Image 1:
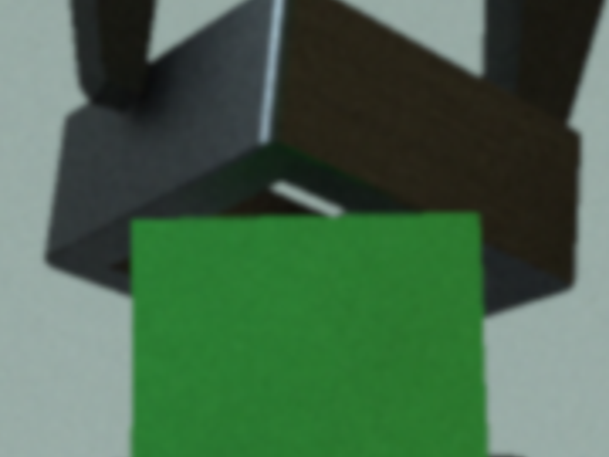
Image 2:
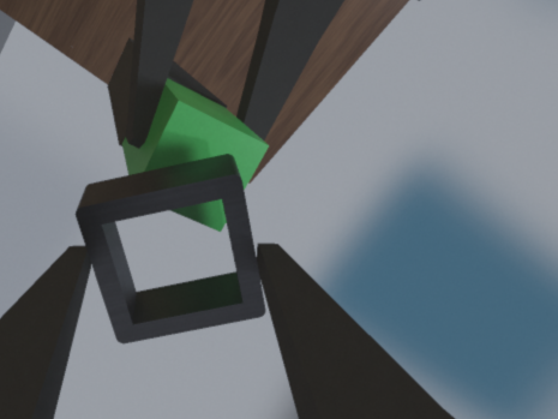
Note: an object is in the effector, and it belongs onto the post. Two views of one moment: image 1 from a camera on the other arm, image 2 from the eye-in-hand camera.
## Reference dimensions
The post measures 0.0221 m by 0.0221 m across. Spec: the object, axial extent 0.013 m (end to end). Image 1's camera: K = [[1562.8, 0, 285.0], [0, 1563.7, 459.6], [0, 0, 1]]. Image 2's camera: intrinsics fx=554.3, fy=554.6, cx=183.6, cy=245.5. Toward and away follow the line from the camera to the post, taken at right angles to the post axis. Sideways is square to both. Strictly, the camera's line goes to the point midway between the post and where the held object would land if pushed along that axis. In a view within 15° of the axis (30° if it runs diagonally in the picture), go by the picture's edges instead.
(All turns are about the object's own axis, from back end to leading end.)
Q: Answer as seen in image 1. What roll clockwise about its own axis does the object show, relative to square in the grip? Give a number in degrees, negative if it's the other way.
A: 12
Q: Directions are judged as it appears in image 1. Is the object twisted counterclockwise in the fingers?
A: no
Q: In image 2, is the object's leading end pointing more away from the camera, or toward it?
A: away
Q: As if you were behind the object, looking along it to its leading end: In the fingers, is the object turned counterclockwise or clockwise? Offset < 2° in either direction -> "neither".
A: counterclockwise
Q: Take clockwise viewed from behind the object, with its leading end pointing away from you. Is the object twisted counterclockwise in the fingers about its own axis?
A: yes
